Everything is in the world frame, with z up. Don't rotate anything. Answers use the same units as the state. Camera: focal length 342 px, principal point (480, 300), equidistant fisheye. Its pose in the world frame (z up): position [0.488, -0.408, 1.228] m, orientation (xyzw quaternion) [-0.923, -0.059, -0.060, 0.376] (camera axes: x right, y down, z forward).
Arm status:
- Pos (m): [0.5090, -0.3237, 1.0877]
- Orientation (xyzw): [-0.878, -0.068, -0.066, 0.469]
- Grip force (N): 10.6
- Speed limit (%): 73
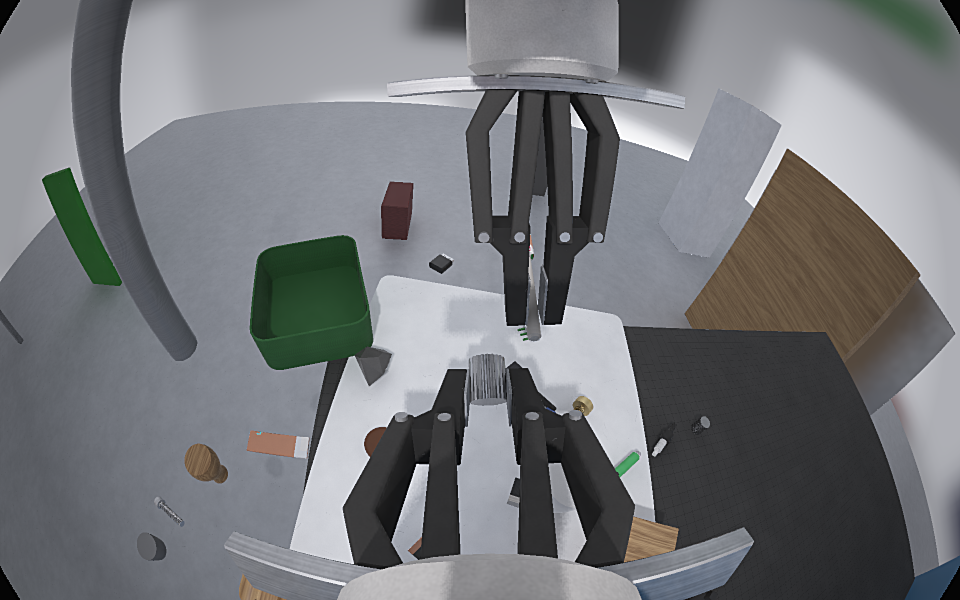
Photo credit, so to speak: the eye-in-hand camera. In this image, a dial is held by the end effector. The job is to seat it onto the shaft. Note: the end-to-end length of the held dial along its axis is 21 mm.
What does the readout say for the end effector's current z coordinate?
1.0877

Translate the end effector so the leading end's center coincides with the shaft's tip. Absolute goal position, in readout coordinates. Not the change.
[0.5322, -0.3105, 1.0928]

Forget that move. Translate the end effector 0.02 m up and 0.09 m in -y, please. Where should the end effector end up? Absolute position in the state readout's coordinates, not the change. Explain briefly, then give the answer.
Now at [0.5090, -0.3237, 1.0877]
Move by [0.0000, -0.0900, 0.0200]
x: 0.5090 + 0.0000 = 0.5090
y: -0.3237 - 0.0900 = -0.4137
z: 1.0877 + 0.0200 = 1.1077
Answer: [0.5090, -0.4137, 1.1077]
